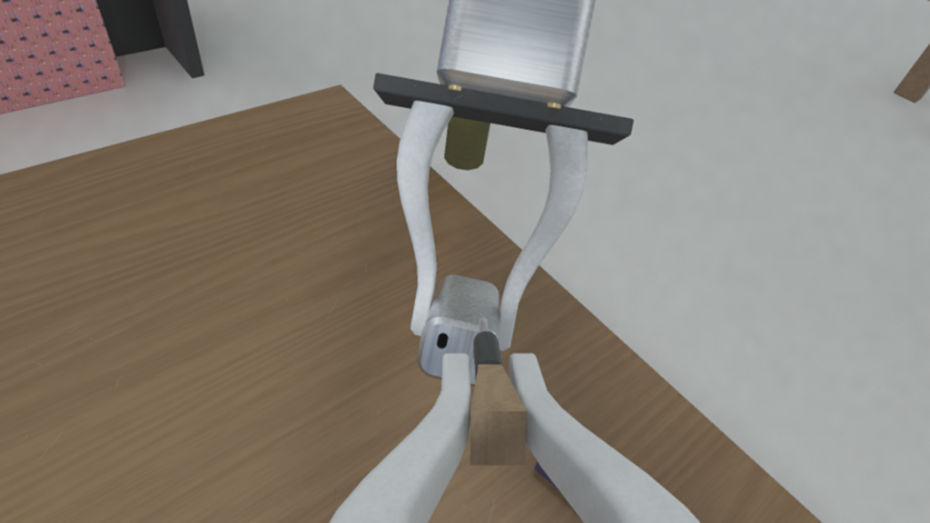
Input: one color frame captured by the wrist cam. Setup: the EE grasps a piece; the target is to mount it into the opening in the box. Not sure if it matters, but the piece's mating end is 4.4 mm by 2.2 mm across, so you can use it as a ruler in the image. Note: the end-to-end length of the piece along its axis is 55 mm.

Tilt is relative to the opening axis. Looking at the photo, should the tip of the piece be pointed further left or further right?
It should be pointed further right.
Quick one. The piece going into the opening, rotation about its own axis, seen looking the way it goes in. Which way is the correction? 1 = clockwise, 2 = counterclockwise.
1
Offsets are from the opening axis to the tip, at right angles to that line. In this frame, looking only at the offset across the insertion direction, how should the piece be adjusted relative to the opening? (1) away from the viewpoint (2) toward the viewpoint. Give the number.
1
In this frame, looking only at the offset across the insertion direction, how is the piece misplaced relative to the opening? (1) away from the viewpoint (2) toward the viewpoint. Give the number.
2
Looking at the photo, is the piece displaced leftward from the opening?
No
